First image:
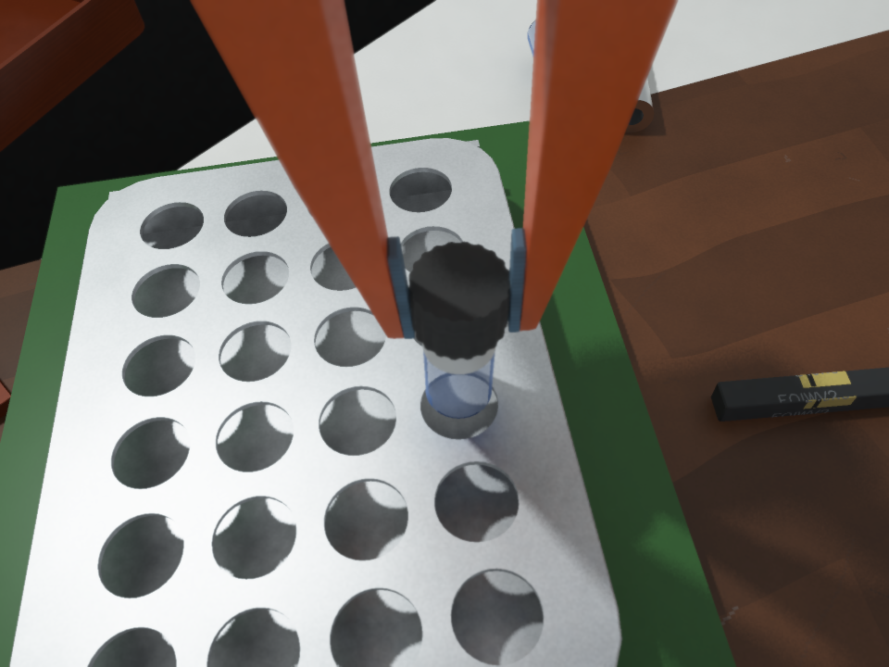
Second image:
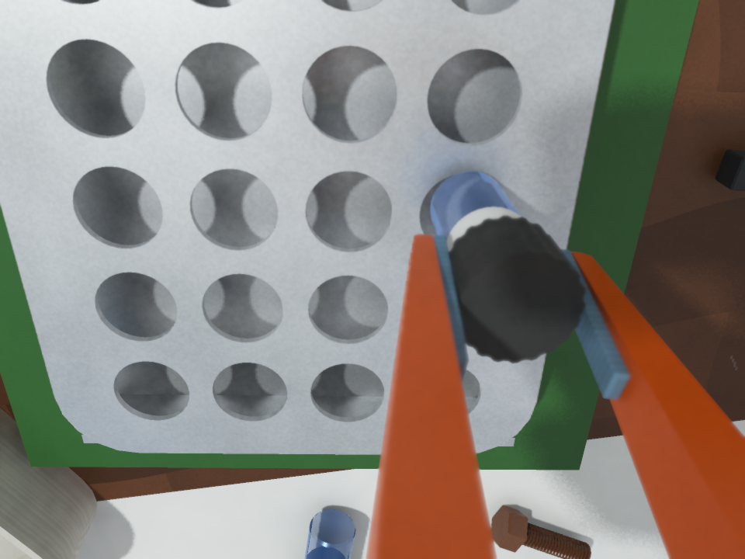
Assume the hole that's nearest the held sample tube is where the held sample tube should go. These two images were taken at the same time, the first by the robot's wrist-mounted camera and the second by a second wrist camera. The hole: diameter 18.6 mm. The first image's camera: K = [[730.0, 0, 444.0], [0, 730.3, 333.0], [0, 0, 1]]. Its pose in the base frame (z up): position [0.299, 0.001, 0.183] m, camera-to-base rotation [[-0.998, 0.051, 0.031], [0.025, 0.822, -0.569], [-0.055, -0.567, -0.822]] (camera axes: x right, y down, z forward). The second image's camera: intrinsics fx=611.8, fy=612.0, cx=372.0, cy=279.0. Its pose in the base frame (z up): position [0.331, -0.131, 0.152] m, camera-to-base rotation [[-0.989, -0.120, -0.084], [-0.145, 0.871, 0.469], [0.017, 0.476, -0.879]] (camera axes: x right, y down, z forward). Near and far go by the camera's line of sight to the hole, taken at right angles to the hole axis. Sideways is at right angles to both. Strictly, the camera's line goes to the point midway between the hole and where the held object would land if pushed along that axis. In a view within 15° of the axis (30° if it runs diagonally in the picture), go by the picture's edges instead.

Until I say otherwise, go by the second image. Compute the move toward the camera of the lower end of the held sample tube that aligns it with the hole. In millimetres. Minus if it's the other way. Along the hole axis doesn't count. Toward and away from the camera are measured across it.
-2

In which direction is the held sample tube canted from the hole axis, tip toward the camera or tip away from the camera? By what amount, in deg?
Toward, 1°

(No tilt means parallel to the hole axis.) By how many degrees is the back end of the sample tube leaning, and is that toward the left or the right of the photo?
2°, toward the right.

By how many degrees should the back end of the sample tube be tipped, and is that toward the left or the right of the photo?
2°, toward the left.
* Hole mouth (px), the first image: (459, 404)
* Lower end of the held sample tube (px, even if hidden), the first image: (458, 391)
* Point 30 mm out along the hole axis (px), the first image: (453, 332)
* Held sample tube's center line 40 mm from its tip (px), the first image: (459, 286)
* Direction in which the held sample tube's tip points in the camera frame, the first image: [0.01, 0.57, 0.82]
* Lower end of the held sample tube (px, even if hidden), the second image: (466, 205)
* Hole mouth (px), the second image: (462, 214)
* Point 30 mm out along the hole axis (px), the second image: (488, 282)
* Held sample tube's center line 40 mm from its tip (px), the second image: (517, 303)
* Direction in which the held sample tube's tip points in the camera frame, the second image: [-0.06, -0.48, 0.88]
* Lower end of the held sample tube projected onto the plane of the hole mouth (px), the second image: (465, 203)
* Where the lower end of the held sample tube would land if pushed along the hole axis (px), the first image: (458, 394)

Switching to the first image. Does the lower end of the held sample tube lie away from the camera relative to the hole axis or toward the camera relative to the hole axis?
Away
